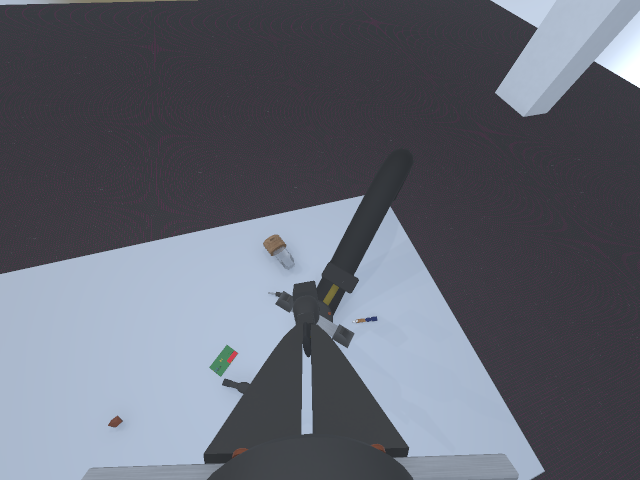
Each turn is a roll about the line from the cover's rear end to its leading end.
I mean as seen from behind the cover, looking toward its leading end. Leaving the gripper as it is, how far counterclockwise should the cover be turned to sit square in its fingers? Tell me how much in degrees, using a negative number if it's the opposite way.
-11
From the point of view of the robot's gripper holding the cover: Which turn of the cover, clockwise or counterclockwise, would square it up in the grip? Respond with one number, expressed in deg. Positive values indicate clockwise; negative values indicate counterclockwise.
11
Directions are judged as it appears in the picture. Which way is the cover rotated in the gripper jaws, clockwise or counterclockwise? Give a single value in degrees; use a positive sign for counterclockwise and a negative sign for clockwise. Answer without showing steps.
11
